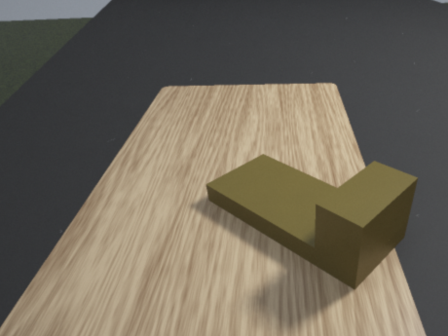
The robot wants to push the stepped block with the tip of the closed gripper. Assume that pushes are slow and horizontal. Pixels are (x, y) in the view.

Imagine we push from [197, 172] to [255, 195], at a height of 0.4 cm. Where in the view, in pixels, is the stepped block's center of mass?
[320, 210]

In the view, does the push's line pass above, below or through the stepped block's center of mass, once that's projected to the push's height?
Through it

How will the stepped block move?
It slides along with almost no turn.
